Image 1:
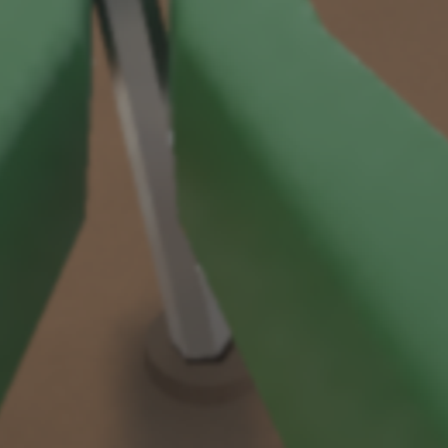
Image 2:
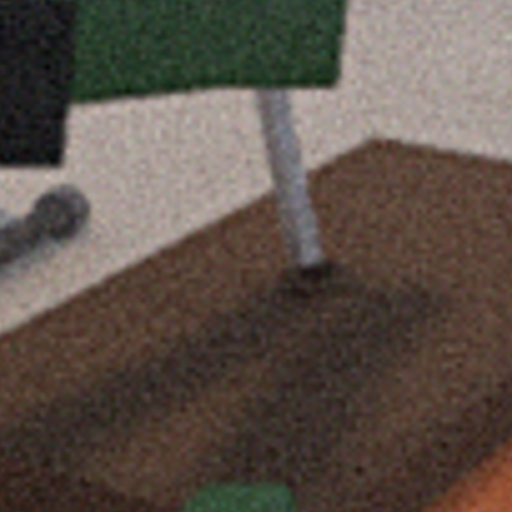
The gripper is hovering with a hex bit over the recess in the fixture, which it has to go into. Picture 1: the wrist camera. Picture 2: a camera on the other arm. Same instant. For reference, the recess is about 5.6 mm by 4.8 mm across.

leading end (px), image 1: (202, 340)
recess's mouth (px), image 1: (203, 341)
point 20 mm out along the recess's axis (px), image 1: (206, 141)
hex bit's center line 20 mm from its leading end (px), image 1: (157, 141)
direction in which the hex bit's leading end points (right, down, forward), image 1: [0.20, 0.88, 0.44]
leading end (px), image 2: (305, 262)
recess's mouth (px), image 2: (317, 272)
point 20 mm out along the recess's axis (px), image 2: (310, 127)
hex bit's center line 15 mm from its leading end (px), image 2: (282, 152)
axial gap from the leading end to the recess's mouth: 0.22 cm
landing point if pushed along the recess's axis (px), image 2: (306, 278)
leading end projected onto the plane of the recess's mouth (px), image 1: (202, 362)
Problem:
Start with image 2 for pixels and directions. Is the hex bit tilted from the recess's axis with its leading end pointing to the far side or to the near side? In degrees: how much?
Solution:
5° to the near side
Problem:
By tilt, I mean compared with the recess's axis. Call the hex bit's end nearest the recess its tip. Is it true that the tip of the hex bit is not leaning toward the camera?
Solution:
No
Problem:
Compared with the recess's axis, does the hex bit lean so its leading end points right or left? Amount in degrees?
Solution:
9° right
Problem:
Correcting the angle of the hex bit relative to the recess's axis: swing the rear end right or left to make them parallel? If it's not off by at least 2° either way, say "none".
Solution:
right
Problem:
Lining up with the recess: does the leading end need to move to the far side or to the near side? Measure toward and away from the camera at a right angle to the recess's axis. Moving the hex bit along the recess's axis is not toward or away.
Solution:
far side
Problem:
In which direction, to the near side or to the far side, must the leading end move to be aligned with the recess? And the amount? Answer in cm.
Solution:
0.17 cm to the far side
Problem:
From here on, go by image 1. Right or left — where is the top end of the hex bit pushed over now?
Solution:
It is pushed over to the left.
